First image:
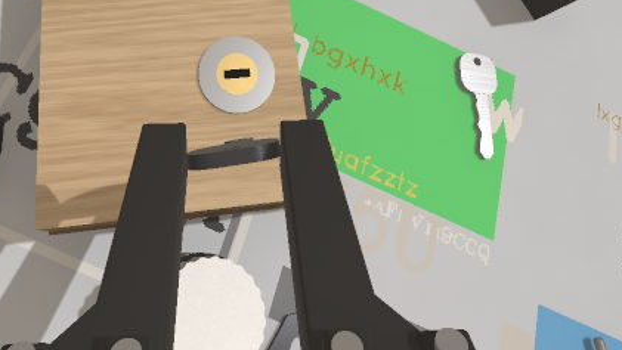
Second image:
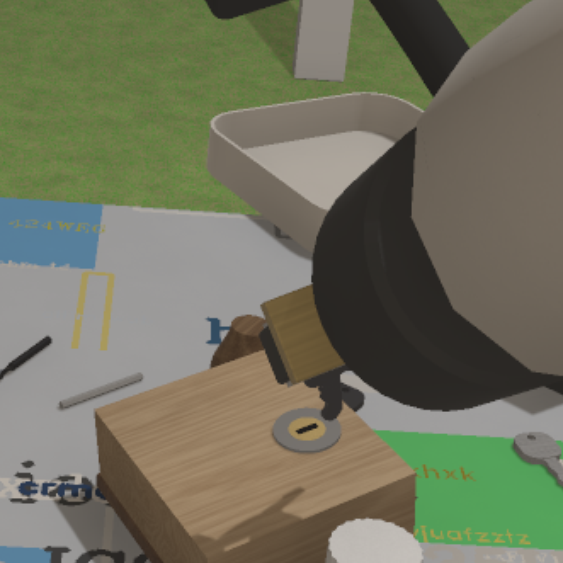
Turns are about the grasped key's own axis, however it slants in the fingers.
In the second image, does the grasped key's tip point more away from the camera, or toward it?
Away
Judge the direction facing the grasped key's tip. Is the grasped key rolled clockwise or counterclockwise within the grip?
Clockwise
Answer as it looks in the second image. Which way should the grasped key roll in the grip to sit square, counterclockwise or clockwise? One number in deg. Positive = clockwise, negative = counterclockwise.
6.9
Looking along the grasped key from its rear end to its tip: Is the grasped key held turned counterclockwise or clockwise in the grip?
Counterclockwise
